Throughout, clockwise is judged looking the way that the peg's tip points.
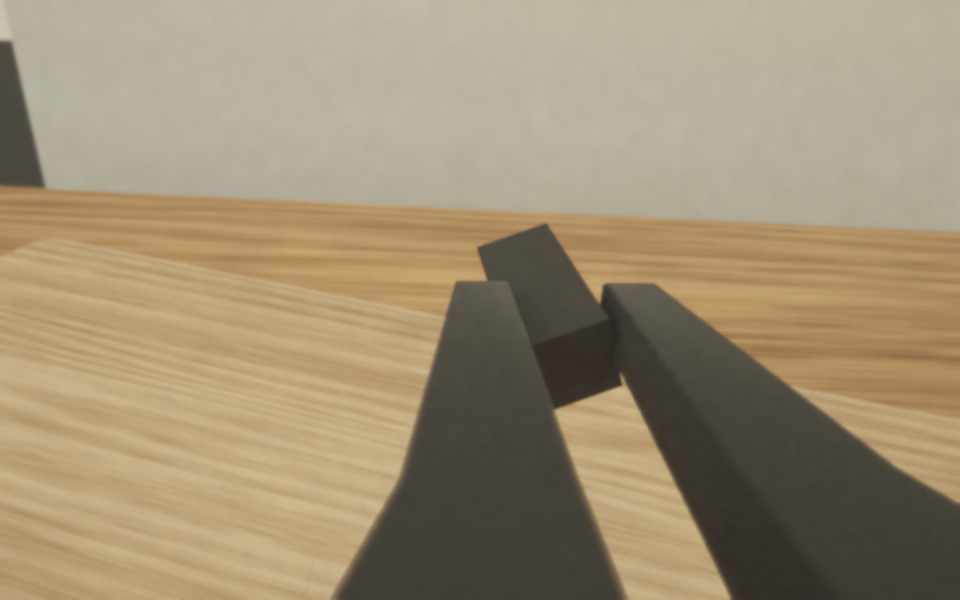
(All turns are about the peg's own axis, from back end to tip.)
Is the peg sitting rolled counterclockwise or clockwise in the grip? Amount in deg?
Counterclockwise, 19°
